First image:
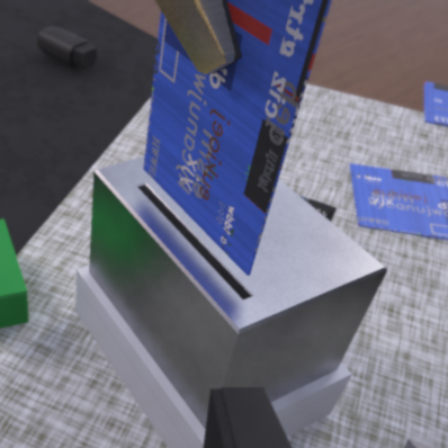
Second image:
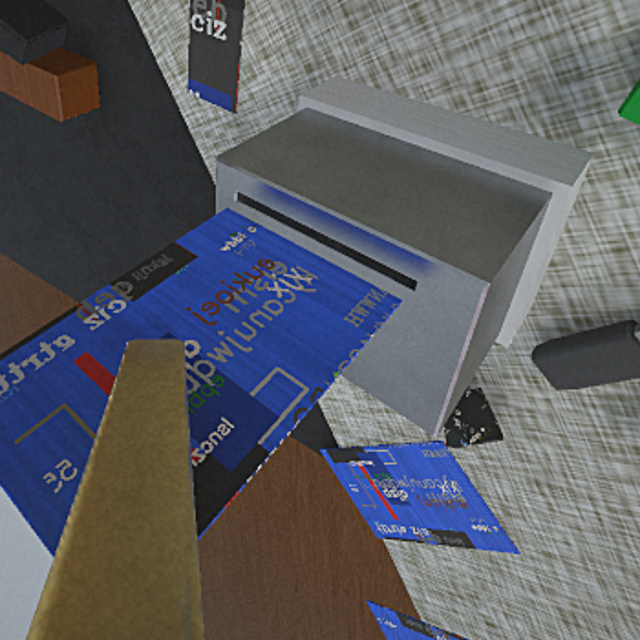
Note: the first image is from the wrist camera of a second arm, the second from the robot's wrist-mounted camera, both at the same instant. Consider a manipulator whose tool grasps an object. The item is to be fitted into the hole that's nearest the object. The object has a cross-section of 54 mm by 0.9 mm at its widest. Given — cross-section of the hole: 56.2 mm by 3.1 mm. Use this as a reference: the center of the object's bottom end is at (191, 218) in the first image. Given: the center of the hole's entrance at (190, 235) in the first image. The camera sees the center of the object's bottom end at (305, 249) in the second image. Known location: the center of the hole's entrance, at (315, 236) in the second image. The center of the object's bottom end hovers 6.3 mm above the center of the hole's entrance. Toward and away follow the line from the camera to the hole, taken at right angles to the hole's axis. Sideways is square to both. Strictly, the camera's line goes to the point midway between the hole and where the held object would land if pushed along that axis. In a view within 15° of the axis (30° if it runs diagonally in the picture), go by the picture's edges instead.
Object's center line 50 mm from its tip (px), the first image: (222, 58)
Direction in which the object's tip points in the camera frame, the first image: [-0.04, 0.71, 0.70]
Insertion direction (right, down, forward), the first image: [-0.04, 0.71, 0.70]
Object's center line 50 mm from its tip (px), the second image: (167, 364)
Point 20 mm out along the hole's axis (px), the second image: (270, 273)
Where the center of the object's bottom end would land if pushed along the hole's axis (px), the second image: (318, 238)
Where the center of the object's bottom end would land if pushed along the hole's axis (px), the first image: (188, 233)
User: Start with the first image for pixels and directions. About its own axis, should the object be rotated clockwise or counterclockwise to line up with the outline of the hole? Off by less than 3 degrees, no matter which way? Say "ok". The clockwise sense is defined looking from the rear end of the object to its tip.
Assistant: ok
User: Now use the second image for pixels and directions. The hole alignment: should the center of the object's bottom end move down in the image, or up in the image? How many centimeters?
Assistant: Up, 0.09 cm
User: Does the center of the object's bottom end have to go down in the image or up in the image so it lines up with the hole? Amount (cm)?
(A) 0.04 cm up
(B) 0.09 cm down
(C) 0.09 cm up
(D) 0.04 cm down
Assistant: C
